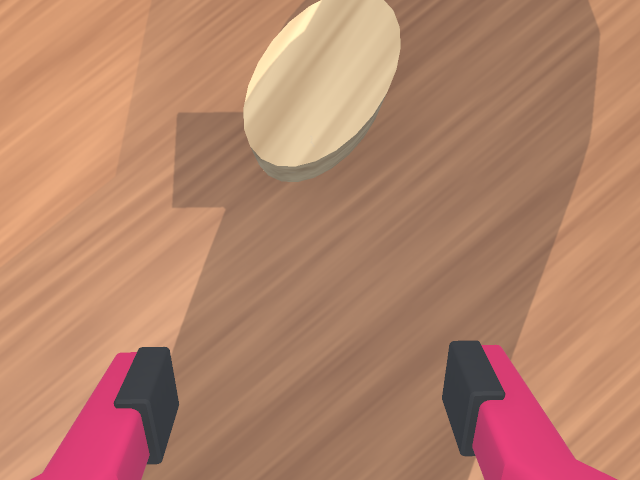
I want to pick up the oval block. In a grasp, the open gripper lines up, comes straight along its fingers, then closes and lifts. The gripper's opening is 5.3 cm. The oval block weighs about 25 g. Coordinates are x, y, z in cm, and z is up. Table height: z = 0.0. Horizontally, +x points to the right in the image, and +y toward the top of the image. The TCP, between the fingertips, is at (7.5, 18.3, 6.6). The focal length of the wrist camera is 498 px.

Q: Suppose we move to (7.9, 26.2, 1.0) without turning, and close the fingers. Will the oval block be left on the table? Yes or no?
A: No
